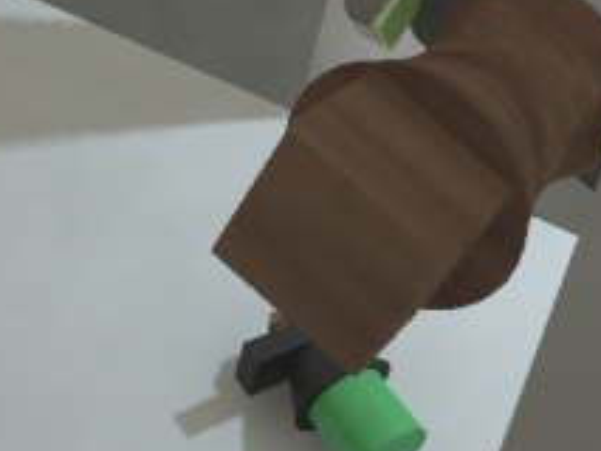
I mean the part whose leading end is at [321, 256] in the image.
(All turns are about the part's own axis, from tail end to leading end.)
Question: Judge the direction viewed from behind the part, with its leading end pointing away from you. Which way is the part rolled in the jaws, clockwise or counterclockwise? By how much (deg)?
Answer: 15° counterclockwise
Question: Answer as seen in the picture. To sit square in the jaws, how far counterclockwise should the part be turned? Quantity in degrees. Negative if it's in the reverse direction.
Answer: 15
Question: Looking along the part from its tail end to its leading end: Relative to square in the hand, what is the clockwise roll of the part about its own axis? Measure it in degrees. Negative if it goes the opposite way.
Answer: -15
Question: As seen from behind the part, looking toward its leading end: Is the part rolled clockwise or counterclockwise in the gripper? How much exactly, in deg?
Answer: 15° counterclockwise
